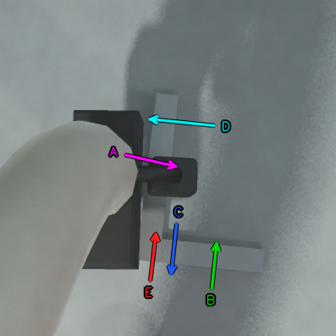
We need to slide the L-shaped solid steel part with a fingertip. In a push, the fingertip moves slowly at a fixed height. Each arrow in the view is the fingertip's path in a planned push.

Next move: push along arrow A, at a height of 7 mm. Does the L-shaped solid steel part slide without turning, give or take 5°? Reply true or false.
false
